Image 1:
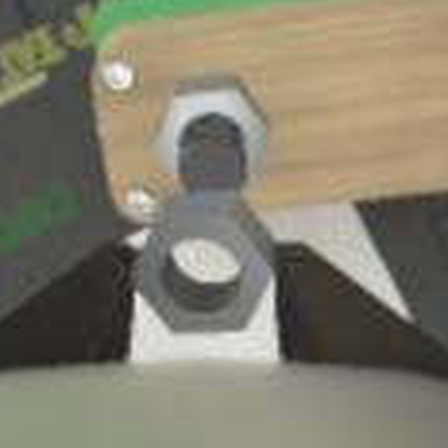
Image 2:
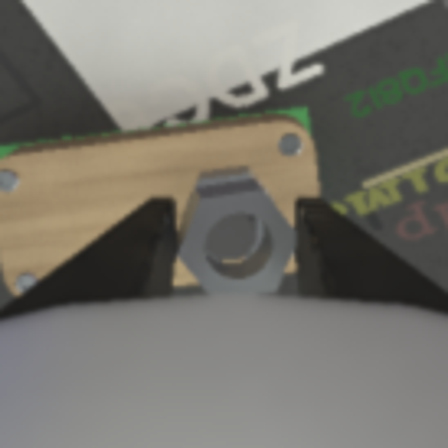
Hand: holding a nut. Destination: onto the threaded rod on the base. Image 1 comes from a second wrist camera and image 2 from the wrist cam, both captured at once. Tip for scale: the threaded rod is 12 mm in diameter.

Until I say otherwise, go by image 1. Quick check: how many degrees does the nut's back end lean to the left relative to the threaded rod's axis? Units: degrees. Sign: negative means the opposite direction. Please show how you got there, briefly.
Leading end at (209, 248)
10 mm back along its center line: (200, 276)
If it were straight, that would be at (210, 276)
The difference has a component of 9.5 px to the left
At about 6.74 px/mm, that's 9.5 / 6.74 = 1.4 mm
Its back end leans asin(1.4 / 10) = 8° that way, so its leading end points to the right
Answer: 8
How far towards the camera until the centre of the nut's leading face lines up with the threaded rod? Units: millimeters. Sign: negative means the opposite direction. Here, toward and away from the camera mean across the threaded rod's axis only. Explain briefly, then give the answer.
Image 1: leading end at (209, 248), threaded rod at (212, 174)
Image 2: leading end at (231, 231), threaded rod at (228, 235)
Let g be the gap along the axis, d the offset away from image 1's camera, and s the offset to the right in image 1
s ≈ -0.6 mm
In image 1 it looks 11.4 mm out along the axis: 0.37 g + 0.93 d = 11.4
In image 2 it looks -0.7 mm out along the axis: 0.26 g - 0.96 d + 0.04 s = -0.7
Solving: g = 17.3 mm, d = 5.4 mm
Answer: 5.4
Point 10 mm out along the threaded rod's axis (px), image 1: (213, 197)
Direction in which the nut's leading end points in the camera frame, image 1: [0.14, -0.47, 0.87]
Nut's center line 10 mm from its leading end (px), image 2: (238, 246)
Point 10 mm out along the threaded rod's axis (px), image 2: (228, 248)
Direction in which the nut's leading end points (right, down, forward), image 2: [-0.14, -0.27, 0.95]
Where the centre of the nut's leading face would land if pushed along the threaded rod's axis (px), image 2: (231, 210)
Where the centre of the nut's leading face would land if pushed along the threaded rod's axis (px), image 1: (209, 204)
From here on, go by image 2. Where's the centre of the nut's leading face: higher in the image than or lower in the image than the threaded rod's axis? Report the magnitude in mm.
5.5 mm higher
